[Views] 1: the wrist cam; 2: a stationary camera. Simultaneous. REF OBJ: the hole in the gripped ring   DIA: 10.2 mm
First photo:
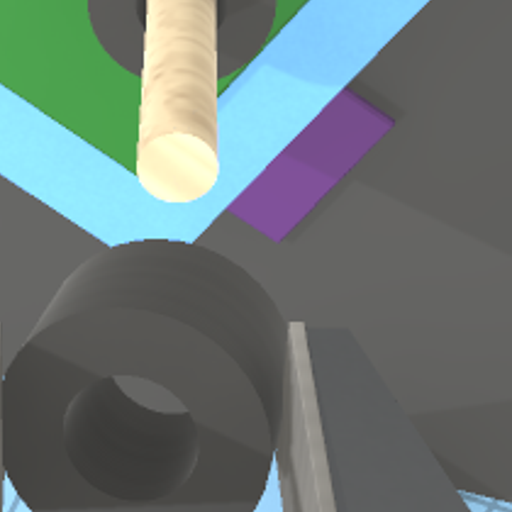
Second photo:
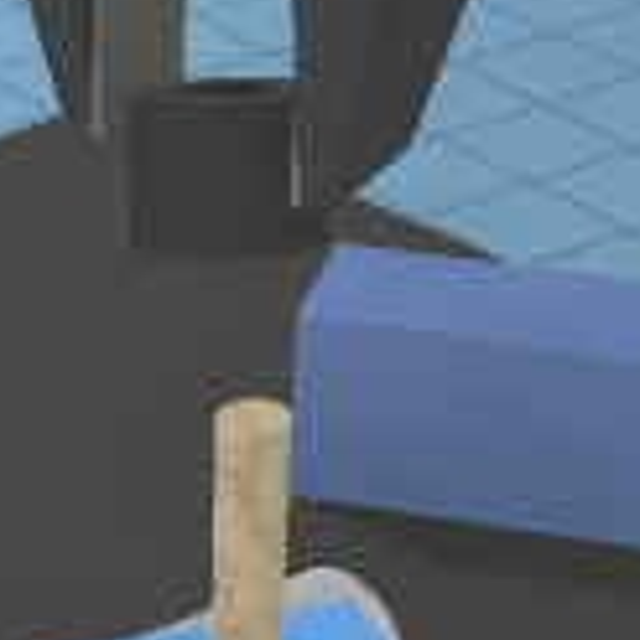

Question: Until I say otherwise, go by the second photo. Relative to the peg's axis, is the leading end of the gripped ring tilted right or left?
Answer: right
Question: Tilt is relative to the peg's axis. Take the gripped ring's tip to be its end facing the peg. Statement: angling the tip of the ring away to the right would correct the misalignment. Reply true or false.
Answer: false
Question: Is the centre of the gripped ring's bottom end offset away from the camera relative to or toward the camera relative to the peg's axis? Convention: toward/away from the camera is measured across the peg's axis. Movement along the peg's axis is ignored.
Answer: toward
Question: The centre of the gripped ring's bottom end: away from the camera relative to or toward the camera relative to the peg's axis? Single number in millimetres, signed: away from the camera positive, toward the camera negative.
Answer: -4
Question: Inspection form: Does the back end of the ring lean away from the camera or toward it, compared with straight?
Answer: The back end leans 16.3° away from the camera.
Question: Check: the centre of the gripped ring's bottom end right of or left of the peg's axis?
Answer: left
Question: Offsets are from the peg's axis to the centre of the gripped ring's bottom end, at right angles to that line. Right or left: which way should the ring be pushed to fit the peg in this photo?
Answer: It should be pushed to the right.
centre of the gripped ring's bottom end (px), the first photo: [166, 356]
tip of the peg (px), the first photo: [177, 168]
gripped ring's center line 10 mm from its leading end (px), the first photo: [142, 412]
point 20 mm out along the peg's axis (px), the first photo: [174, 298]
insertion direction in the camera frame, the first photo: [0.07, -0.50, 0.87]
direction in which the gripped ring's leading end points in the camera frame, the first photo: [0.24, -0.28, 0.93]
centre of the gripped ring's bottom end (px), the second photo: [229, 241]
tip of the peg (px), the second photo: [254, 416]
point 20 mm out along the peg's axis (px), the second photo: [260, 234]
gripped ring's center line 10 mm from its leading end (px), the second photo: [229, 136]
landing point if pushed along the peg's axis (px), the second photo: [223, 435]
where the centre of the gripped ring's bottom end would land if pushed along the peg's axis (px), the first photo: [171, 214]
